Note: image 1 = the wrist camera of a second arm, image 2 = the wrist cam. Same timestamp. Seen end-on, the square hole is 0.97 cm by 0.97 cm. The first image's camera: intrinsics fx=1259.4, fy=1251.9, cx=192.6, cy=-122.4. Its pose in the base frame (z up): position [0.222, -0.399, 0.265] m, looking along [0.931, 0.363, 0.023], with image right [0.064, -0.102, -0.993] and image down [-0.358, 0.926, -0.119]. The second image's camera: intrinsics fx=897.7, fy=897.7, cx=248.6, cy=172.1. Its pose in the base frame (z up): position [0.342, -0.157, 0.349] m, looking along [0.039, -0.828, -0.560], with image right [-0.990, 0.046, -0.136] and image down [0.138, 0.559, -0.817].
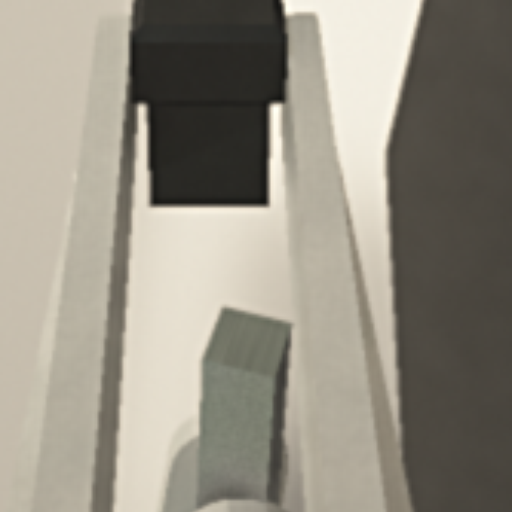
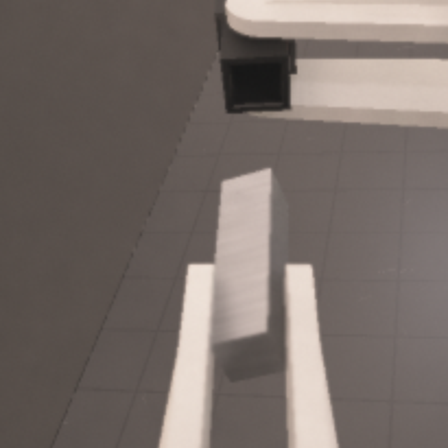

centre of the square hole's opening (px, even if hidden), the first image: (209, 168)
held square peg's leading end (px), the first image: (247, 340)
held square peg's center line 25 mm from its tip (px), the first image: (240, 476)
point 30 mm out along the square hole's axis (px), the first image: (210, 359)
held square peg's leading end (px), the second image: (255, 193)
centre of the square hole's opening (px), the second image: (256, 85)
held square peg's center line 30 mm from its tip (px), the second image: (250, 319)
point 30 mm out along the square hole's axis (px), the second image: (254, 185)
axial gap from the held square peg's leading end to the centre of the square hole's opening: 27.0 mm
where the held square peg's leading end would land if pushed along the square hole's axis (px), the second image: (256, 104)
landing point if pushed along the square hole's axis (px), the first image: (249, 167)
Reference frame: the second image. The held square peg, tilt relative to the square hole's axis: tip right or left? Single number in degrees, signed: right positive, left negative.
1.3
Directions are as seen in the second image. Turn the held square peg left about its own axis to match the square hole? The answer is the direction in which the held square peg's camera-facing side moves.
no
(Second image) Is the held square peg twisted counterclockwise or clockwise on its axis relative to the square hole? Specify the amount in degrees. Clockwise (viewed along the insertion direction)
counterclockwise, 16.6°
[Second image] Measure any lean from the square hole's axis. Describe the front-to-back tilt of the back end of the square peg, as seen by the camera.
Leaning toward the camera
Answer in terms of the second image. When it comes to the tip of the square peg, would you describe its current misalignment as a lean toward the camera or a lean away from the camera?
Away
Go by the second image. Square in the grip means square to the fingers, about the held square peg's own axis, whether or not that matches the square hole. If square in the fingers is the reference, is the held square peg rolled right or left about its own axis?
left
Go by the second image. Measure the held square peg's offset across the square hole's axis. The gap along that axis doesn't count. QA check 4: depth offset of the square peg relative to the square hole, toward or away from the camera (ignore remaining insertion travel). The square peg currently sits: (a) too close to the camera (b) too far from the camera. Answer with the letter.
b
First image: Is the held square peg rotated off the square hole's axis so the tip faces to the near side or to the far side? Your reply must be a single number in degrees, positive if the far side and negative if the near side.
-1.1
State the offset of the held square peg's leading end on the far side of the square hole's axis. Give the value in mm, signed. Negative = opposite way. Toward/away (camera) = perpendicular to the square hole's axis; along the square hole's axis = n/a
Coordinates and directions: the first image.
0.3
